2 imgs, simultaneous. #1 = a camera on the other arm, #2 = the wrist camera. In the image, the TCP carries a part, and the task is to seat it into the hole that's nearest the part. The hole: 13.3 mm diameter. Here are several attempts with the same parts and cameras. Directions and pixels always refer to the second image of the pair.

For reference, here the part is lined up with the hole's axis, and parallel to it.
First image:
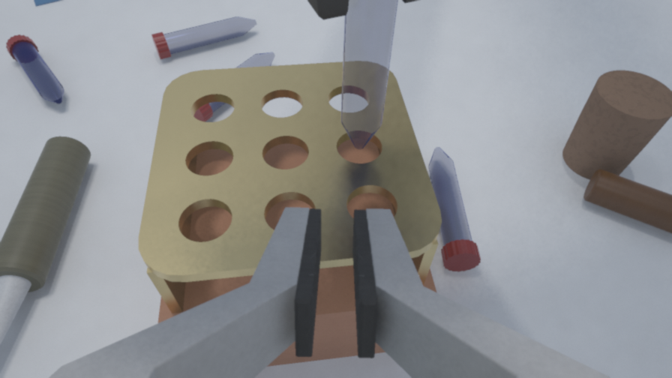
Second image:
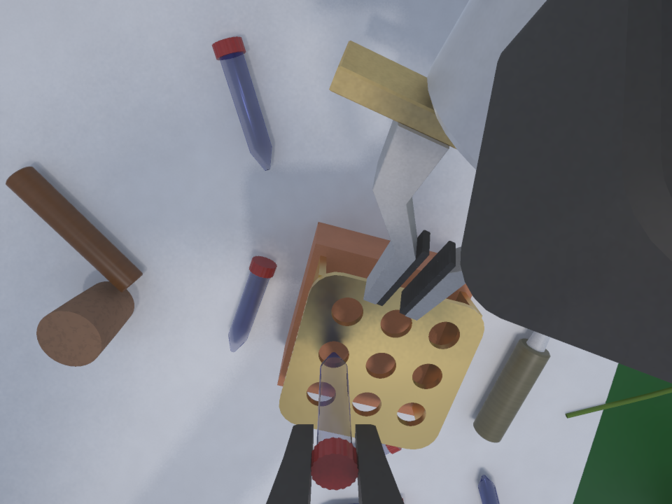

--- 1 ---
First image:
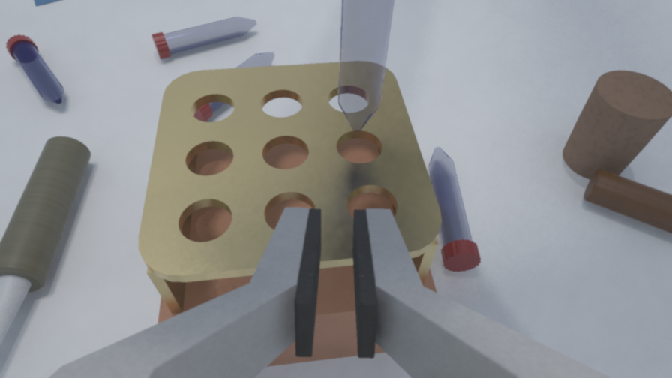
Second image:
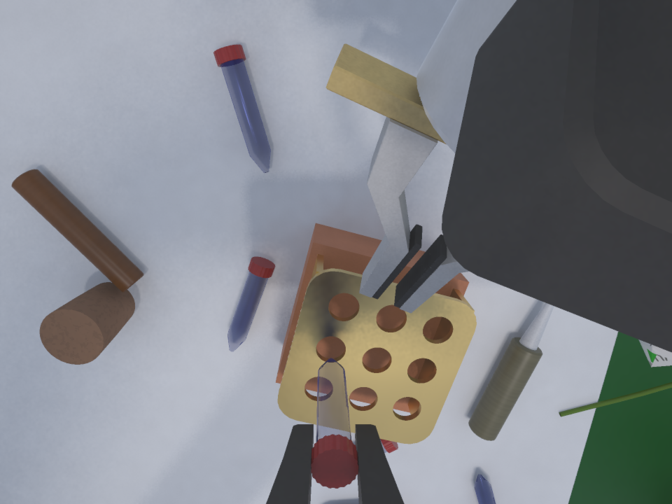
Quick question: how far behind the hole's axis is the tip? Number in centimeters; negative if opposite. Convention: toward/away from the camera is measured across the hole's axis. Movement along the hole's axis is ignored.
+0.2
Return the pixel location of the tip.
(331, 360)
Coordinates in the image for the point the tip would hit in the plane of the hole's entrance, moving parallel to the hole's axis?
(330, 354)
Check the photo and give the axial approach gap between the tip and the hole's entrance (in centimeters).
0.5 cm

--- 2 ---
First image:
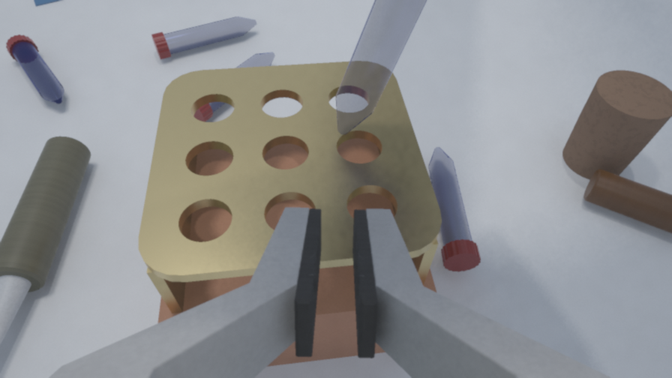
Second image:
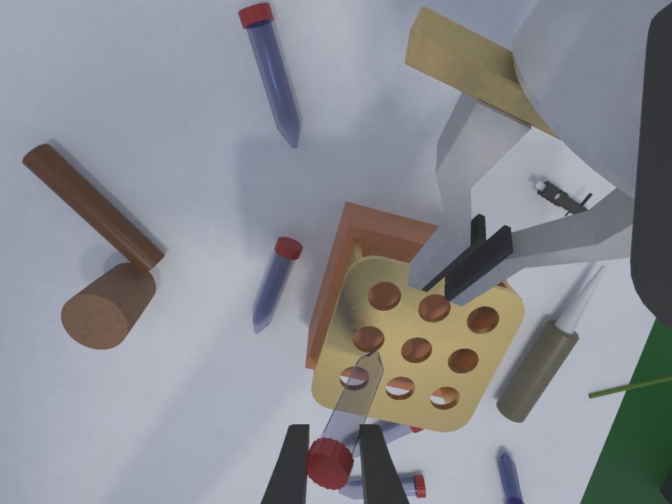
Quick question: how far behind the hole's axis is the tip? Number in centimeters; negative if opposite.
+0.6
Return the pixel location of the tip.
(376, 353)
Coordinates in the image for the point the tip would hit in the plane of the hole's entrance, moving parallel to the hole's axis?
(375, 350)
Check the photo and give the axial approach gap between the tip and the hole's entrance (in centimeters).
0.2 cm
